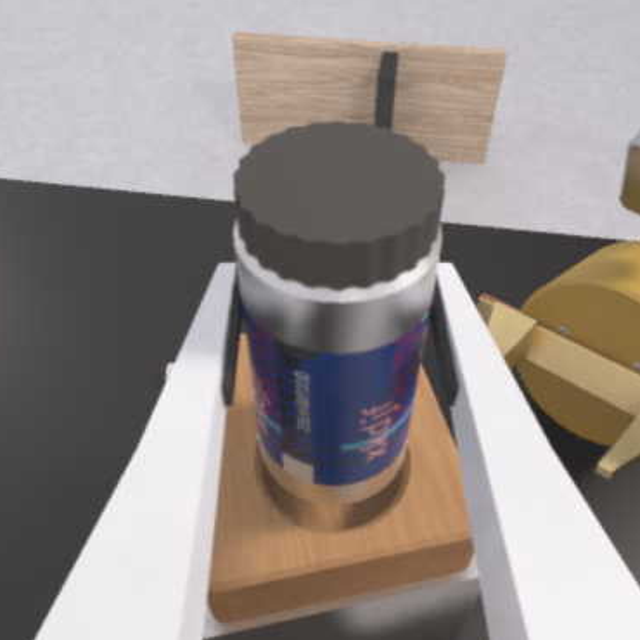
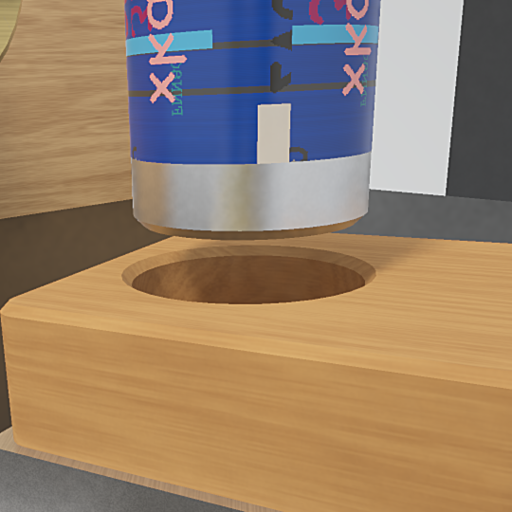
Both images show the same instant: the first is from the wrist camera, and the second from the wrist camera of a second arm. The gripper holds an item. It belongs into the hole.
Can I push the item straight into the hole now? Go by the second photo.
Yes. It's lined up and straight, so guide it straight in.
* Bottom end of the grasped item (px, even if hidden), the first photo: (332, 438)
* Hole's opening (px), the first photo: (332, 457)
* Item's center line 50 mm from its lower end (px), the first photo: (335, 334)
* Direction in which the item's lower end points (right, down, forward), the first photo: [0.01, 0.72, 0.69]
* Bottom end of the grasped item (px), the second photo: (248, 219)
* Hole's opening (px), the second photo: (246, 270)
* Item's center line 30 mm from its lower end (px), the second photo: (249, 58)
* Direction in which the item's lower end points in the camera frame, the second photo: [0.04, 0.94, 0.34]
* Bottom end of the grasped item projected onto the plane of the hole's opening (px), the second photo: (247, 270)
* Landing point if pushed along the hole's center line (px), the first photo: (332, 456)
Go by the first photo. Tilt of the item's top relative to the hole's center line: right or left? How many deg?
0°
